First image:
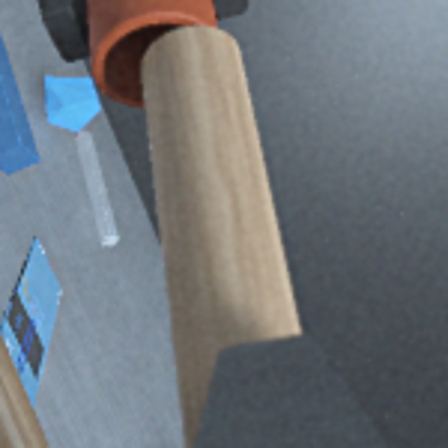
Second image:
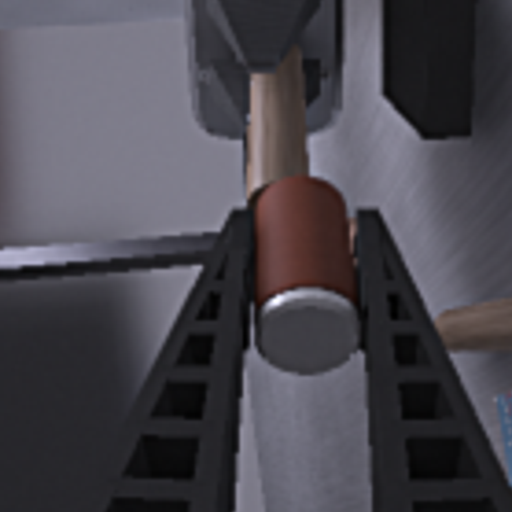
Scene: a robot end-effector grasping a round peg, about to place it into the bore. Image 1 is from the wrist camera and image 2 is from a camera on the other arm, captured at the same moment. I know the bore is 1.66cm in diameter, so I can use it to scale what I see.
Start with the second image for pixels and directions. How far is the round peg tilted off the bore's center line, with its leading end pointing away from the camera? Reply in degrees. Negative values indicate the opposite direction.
0

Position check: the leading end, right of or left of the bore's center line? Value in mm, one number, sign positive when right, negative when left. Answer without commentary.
-5

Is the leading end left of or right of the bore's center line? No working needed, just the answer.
left

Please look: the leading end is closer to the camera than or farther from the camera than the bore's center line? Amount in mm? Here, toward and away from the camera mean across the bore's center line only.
0 mm

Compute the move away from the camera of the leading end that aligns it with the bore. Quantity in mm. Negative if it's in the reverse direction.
0

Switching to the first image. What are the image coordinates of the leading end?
(190, 64)

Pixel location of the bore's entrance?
(156, 65)

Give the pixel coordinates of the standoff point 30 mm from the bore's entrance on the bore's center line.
(177, 225)

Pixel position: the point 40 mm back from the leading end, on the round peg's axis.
(228, 295)

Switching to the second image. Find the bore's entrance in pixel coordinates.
(301, 212)

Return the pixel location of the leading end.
(278, 209)

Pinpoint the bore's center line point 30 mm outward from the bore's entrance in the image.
(298, 141)

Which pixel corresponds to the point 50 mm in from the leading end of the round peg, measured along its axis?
(277, 102)

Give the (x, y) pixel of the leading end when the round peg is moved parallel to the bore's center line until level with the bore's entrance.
(279, 213)

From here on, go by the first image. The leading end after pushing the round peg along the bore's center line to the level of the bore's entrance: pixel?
(188, 56)

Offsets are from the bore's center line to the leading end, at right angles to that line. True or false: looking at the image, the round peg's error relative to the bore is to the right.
True

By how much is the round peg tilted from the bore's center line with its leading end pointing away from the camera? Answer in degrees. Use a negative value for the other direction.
0
